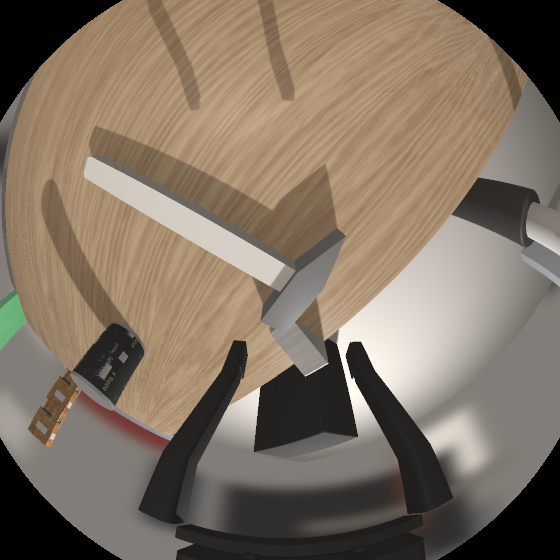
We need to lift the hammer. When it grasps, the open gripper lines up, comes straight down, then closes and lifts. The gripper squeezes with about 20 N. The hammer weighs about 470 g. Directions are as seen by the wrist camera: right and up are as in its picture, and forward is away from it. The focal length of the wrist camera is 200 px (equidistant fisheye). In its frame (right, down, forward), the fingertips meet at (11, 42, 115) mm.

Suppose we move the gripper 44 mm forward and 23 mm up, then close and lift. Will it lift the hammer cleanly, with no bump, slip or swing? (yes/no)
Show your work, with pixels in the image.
Open fingertips: (255, 302) and (331, 304)
Their height above the table: 30 mm
Way in: clear.
Between the pads: nothing. They close 4 mm short of it.
Answer: no

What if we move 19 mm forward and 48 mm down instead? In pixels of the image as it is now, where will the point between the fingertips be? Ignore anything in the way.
(294, 397)

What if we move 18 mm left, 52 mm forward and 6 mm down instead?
(271, 336)
